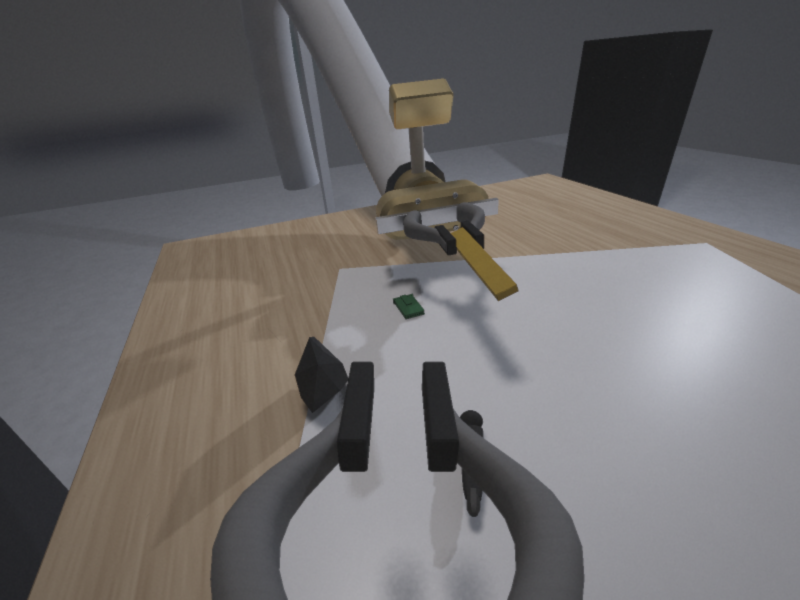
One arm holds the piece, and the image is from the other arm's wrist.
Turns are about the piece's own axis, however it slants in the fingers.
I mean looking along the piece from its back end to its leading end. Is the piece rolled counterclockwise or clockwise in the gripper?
clockwise

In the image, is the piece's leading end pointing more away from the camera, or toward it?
toward
